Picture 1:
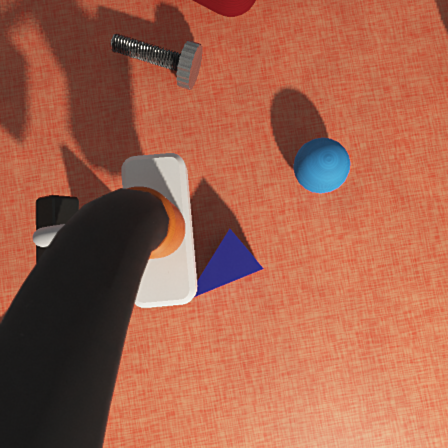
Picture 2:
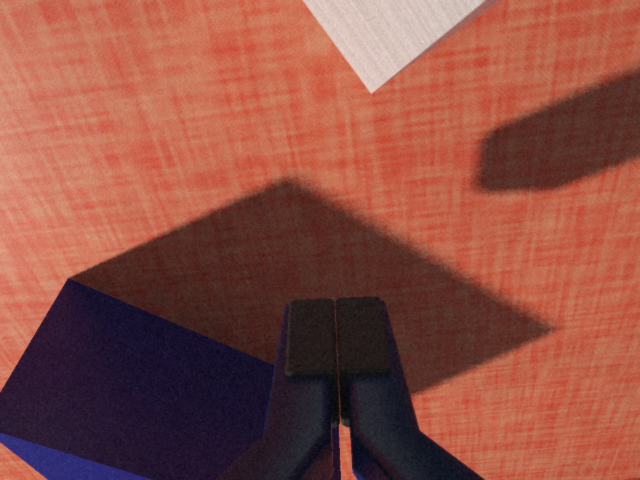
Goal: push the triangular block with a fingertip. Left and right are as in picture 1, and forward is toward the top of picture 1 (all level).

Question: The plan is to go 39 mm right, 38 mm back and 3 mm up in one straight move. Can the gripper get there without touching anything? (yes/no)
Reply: no
